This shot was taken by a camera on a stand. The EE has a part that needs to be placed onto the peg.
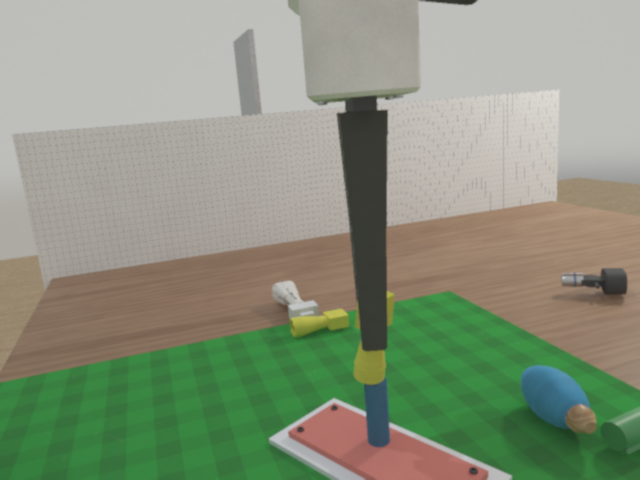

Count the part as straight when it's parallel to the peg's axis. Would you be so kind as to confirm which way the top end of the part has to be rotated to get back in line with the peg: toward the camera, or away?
Away

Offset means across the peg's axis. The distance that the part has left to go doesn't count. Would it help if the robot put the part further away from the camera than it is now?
No

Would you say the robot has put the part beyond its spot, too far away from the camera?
Yes

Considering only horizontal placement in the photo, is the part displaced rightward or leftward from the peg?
It's displaced leftward.

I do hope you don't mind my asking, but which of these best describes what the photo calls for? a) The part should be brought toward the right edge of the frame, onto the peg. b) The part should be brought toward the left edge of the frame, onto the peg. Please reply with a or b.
a

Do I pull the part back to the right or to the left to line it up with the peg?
right

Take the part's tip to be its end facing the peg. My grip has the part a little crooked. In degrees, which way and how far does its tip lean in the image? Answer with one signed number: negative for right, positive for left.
7.6°
